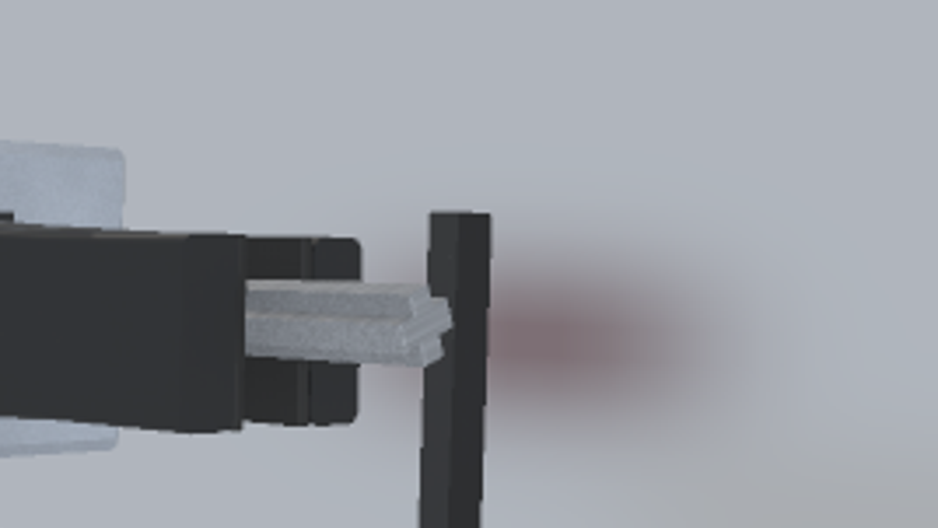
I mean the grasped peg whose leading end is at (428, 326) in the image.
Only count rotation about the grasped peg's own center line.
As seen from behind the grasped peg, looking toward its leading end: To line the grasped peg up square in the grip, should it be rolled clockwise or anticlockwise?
Anticlockwise
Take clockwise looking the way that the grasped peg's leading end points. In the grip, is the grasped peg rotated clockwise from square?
Yes
